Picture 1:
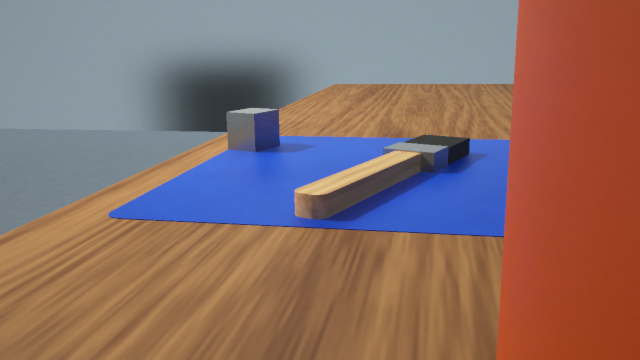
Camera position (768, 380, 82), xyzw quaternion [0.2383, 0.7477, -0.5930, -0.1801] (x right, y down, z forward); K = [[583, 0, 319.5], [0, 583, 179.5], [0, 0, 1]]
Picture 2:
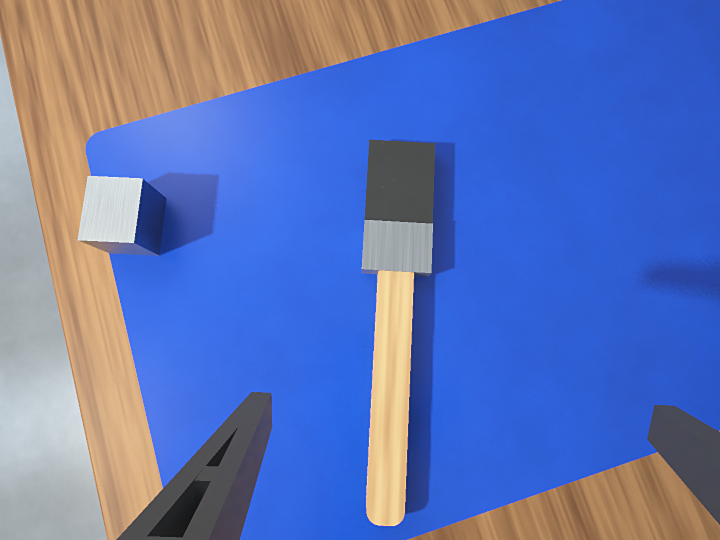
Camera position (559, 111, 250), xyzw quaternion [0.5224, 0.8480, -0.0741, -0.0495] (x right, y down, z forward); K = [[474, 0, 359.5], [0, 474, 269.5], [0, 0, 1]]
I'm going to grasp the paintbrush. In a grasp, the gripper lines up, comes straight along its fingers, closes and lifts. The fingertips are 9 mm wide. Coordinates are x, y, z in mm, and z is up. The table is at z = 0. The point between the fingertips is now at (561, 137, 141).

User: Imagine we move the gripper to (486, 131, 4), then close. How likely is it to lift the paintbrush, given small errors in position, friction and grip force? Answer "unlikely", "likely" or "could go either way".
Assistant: unlikely

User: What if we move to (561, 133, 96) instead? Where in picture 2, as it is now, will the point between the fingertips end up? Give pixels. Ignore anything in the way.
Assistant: (418, 392)

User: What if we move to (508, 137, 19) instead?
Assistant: (452, 284)
